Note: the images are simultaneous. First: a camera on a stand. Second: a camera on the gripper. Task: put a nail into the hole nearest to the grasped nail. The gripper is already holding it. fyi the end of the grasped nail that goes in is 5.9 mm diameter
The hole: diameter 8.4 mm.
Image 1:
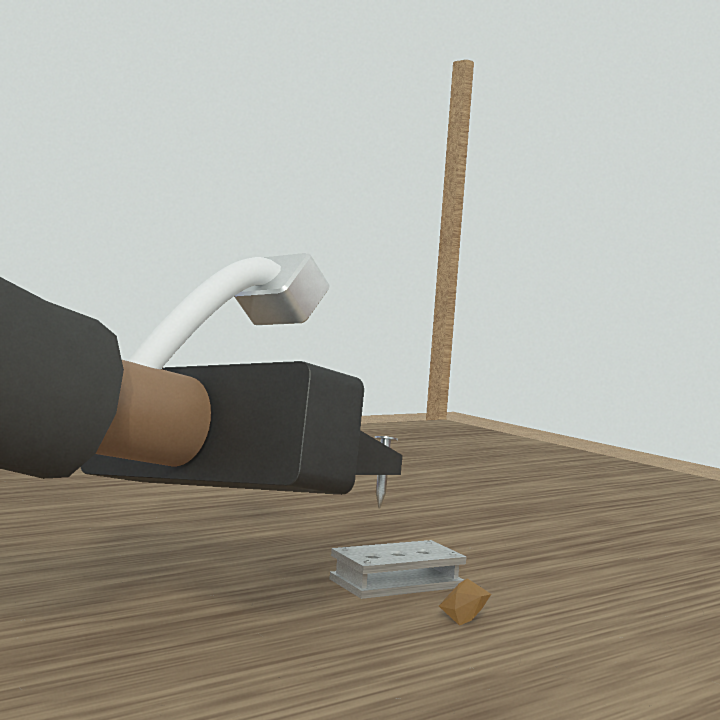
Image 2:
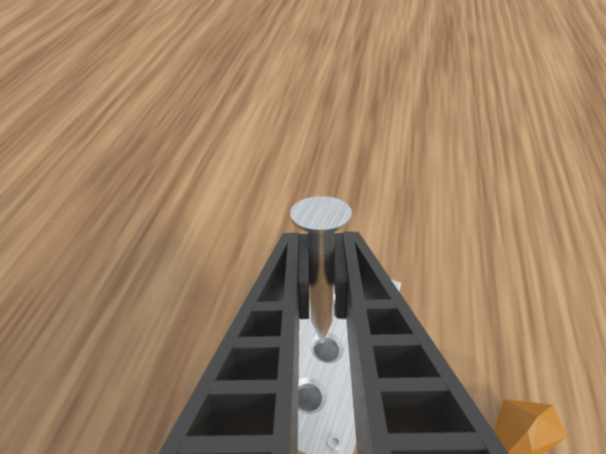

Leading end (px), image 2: (322, 342)
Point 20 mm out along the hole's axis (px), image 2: (318, 364)
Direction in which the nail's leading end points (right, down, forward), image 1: [-0.10, 0.98, -0.18]
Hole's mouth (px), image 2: (308, 395)
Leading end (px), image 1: (379, 508)
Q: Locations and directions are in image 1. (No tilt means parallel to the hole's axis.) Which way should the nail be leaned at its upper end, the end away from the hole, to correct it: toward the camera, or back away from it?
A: Toward the camera
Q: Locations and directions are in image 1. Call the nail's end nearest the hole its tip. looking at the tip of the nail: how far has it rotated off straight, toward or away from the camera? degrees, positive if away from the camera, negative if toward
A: -15°
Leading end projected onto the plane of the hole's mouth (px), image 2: (309, 385)
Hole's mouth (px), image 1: (372, 555)
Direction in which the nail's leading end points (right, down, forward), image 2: [0.02, 0.83, 0.56]
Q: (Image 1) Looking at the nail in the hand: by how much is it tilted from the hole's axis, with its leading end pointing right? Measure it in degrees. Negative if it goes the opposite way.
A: -1
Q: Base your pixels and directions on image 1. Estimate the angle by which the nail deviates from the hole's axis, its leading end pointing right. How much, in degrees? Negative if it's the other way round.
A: -1
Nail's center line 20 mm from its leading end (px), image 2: (321, 283)
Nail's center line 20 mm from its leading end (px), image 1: (382, 472)
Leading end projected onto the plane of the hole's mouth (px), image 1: (375, 554)
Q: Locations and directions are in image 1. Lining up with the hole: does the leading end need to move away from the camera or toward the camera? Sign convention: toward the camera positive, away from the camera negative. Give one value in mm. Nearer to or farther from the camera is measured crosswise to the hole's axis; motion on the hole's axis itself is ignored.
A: 2.2
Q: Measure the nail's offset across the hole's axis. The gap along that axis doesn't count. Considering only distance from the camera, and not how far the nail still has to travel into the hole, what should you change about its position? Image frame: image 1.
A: Move it closer to the camera
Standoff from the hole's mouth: 26.5 mm
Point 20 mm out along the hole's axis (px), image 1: (374, 520)
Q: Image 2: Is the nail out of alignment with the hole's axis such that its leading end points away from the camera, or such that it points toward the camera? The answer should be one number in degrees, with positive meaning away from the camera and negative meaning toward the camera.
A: -10
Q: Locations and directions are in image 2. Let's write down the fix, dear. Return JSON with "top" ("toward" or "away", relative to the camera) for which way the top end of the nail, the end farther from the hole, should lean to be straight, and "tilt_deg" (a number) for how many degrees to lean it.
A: {"top": "toward", "tilt_deg": 10}
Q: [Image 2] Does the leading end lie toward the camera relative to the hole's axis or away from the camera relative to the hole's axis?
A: Away
